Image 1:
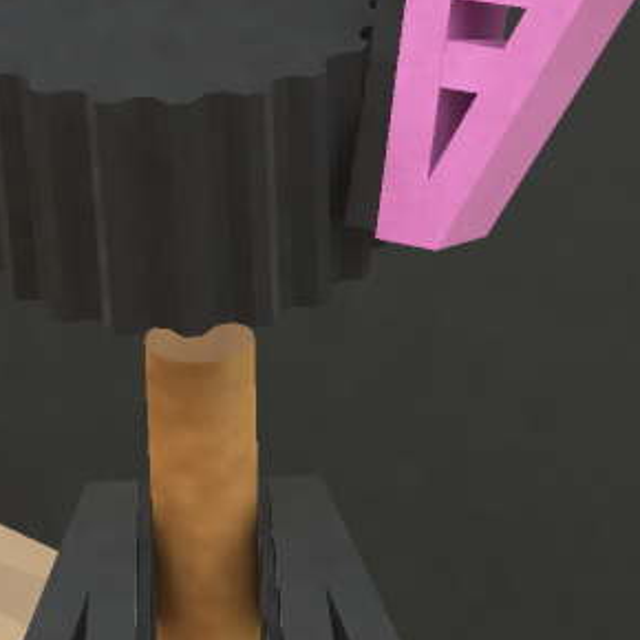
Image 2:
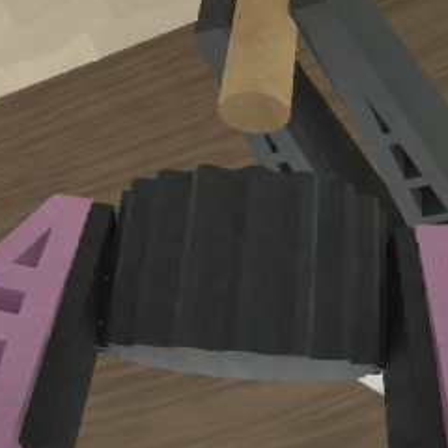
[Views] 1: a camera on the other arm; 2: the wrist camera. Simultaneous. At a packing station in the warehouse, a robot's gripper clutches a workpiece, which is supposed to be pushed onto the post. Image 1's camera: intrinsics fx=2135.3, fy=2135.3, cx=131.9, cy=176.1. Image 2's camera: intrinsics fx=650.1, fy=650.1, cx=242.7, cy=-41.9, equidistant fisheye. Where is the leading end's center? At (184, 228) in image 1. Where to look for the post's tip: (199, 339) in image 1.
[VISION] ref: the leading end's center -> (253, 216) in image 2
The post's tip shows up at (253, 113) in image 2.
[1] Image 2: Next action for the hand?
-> Tilt the workpiece's back end 2° left and 7° towards the camera, pivoting on its leading end. Shift the workpiece 1.4 mm left and 4.5 mm towards the camera. Then guide it straight on.
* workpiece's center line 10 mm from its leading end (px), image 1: (177, 106)
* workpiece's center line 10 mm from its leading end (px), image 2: (245, 301)
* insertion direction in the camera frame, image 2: [0.12, -0.66, 0.74]
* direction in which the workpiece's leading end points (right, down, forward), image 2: [0.08, -0.74, 0.66]
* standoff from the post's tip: 11.1 mm
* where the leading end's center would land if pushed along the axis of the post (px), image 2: (262, 135)
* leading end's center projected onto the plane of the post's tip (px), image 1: (188, 365)
